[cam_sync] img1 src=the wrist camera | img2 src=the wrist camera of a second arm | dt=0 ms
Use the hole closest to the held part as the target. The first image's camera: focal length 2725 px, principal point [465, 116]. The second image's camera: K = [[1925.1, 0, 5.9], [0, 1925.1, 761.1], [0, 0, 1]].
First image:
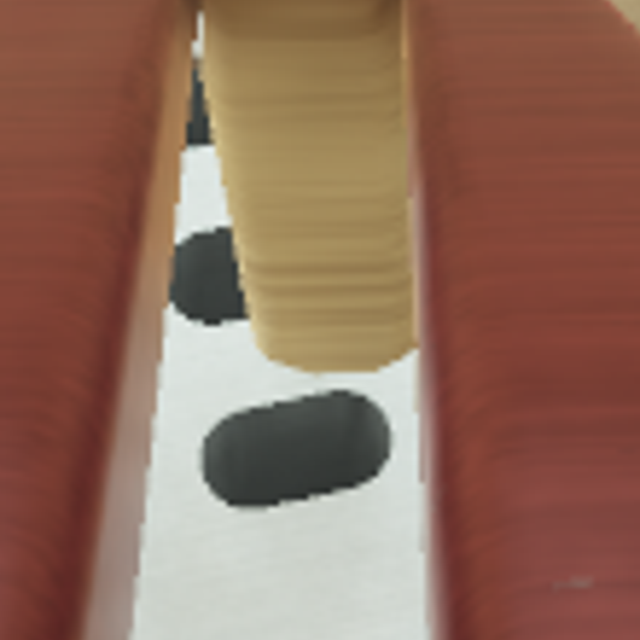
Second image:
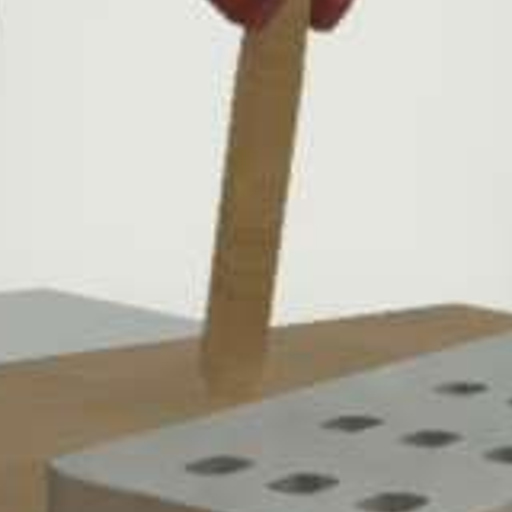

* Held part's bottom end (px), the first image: [341, 351]
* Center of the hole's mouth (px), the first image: [296, 449]
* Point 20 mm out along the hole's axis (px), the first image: [287, 338]
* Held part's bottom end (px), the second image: [227, 397]
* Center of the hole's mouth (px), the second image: [218, 465]
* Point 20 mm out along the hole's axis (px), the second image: [233, 302]
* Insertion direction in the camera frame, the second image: [-0.05, 0.92, 0.38]
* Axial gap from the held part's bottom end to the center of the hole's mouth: 9.4 mm
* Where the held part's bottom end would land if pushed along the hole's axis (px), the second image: [220, 473]
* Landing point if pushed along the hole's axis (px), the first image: [342, 402]
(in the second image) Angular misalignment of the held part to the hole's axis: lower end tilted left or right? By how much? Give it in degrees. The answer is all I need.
Left, 2.1 degrees
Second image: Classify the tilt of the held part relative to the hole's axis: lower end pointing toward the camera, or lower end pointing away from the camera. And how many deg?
Toward, 0.6 degrees
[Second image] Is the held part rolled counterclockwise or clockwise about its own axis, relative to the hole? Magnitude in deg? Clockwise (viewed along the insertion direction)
Clockwise, 11.3 degrees
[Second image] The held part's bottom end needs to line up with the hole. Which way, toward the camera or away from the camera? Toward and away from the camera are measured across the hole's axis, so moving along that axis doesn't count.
Away
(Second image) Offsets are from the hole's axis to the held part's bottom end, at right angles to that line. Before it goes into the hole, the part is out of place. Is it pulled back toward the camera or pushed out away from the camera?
Pulled back
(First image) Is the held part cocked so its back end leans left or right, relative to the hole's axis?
Left
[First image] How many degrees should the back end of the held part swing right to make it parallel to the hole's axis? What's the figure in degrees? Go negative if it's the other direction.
1.8
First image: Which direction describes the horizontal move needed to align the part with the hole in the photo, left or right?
Left
